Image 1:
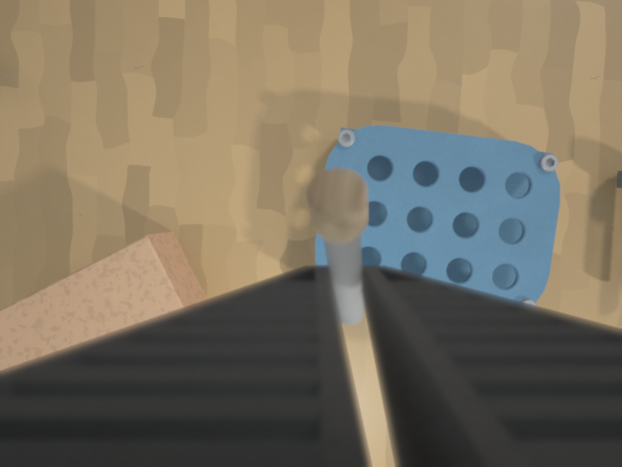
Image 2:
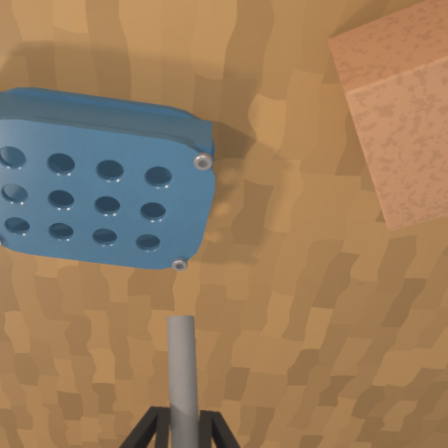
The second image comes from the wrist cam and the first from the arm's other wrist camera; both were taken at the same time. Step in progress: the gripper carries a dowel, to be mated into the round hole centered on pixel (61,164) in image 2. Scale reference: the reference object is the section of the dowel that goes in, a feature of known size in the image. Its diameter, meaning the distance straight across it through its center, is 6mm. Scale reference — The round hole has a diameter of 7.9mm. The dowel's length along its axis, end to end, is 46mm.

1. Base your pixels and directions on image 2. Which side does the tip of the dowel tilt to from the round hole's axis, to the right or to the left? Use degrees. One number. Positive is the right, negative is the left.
-10
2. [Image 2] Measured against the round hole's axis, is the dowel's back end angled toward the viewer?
no
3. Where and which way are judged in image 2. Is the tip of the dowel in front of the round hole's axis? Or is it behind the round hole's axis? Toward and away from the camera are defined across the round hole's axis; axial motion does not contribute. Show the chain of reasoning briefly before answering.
Image 2: tip at (180, 316), round hole at (61, 164)
Image 1: tip at (350, 311), round hole at (459, 270)
Let g be the gap along the axis, d the offset away from image 2's camera, and s the offset to the right in image 2
s ≈ 35.7 mm
In image 2 it looks 24.1 mm out along the axis: 0.66 g + 0.74 d - 0.12 s = 24.1
In image 1 it looks 17.6 mm across the axis (down is positive): -0.97 d + 0.24 s = 17.6
Solving: g = 53.4 mm, d = -9.3 mm
So: in front
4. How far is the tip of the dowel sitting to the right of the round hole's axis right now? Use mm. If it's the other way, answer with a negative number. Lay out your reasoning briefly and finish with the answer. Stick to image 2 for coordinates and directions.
Tip at (180, 316), round hole at (61, 164)
Gap along the axis ≈ 53.7 mm
Pushed straight in, it lands at (186, 161)
Its miss has a component of 123.1 px to the right
Scale that way ≈ 3.45 px/mm
Offset = 123.1 / 3.45 = 35.7 mm
So: +35.7
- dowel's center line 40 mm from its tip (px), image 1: (339, 211)
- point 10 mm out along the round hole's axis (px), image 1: (467, 274)
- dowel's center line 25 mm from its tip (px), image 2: (185, 438)
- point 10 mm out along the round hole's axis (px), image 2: (54, 187)
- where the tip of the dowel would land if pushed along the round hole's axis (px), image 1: (342, 279)
